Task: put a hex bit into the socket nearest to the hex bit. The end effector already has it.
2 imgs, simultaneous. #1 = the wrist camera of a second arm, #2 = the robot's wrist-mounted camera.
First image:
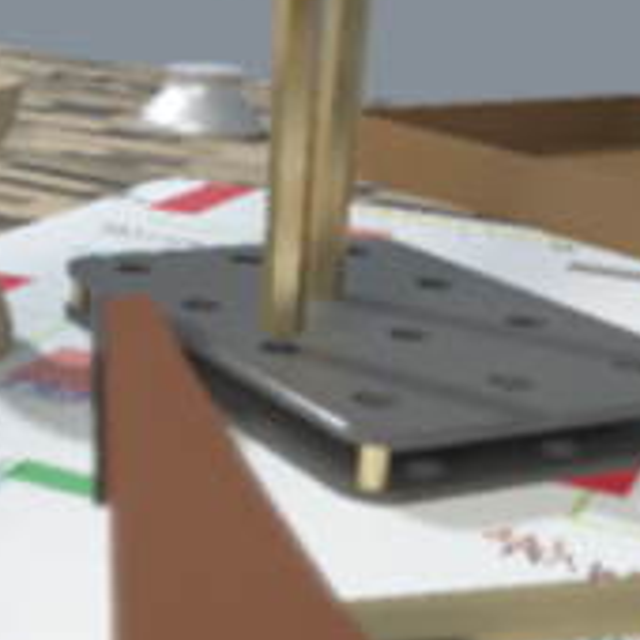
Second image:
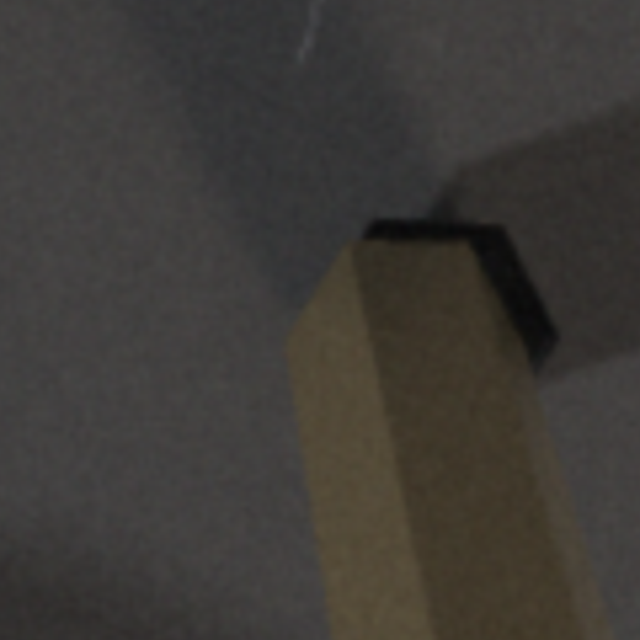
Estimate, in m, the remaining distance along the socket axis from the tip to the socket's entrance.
0.0032 m
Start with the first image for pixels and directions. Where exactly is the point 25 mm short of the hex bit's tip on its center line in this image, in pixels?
(288,218)
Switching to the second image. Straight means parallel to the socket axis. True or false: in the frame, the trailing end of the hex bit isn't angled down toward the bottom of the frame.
False
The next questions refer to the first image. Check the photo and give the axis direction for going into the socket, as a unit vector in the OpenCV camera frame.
[-0.04, 0.94, 0.33]
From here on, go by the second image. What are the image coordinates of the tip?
(403,339)
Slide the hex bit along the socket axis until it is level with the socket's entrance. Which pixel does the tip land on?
(401,320)
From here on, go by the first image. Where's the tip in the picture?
(281,331)
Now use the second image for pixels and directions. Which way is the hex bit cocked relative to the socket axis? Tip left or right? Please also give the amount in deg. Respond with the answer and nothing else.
3.1° left
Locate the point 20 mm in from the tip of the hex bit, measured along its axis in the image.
(443,511)
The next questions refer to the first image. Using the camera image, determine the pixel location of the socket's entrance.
(281,348)
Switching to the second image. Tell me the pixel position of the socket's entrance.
(432,331)
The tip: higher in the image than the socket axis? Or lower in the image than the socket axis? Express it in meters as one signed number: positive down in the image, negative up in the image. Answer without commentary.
-0.0005
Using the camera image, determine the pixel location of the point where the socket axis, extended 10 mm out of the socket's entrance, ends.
(438,392)
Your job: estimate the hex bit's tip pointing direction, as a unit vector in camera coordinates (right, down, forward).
[-0.11, -0.46, 0.88]
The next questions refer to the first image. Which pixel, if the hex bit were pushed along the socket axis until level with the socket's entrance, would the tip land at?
(280,346)
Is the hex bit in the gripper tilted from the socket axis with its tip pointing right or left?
Right
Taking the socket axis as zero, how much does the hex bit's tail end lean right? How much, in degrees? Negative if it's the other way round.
-1.6
